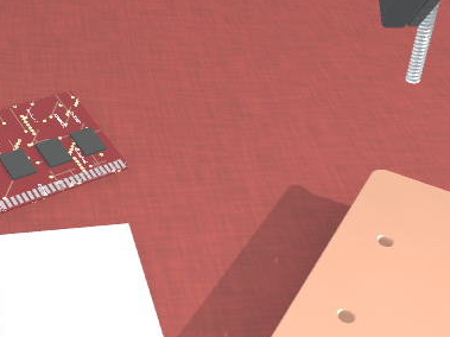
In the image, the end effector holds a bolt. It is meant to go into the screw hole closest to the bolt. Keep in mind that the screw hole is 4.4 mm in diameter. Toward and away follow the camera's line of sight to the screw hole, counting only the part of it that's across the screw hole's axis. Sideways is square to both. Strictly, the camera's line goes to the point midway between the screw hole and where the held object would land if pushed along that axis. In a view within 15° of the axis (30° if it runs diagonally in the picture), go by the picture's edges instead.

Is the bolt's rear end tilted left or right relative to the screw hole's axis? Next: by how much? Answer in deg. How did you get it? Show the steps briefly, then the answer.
Leading end at (412, 80)
10 mm back along its center line: (423, 36)
If it were straight, that would be at (425, 37)
The difference has a component of 2.4 px left
At about 5.29 px/mm, that's 2.4 / 5.29 = 0.5 mm
Its rear end leans asin(0.5 / 10) = 3° that way, so its leading end points right
Answer: 3° left
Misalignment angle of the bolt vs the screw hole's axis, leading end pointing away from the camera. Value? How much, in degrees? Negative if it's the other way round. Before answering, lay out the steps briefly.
If it were straight, the bolt would be seen about 61° from end-on
It's seen about 64° from end-on
Its rear end leans 64 - 61 = 3° farther from the camera, so its leading end points closer to the camera
Answer: -3
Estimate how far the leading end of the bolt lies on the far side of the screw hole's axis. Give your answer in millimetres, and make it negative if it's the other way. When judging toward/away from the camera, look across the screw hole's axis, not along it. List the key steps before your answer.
Leading end at (412, 80), screw hole at (346, 315)
Gap along the axis ≈ 75.0 mm
Pushed straight in, it lands at (344, 307)
Its miss has a component of 7.6 px farther from the camera
Scale that way ≈ 2.66 px/mm
Offset = 7.6 / 2.66 = 2.9 mm
Answer: 2.9
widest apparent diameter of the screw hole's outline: 17 px
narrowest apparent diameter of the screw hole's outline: 12 px
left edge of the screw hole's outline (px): (338, 312)
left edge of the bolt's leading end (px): (405, 79)
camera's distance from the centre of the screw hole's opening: 19.9 cm
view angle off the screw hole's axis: 41°
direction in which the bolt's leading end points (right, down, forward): [0.03, 0.80, 0.60]
